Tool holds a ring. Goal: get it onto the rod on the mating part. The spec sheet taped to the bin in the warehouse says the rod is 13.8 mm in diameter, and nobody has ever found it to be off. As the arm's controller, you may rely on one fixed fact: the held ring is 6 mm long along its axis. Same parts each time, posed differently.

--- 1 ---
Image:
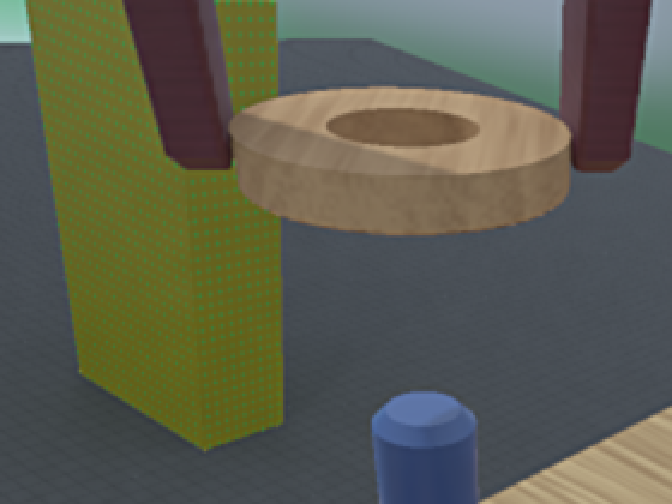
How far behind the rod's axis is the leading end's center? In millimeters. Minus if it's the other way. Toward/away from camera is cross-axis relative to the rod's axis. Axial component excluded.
0
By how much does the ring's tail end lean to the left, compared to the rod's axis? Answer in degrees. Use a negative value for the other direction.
0
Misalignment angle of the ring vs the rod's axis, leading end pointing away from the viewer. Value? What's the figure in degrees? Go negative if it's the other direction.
0

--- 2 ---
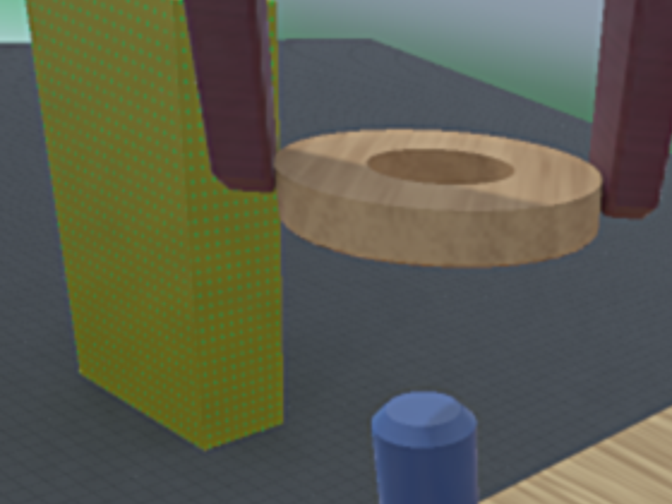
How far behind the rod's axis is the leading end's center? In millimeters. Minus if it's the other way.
1
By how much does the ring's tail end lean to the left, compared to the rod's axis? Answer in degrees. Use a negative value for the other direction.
-2
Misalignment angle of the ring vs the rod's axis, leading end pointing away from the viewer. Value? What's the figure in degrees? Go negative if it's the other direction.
-2
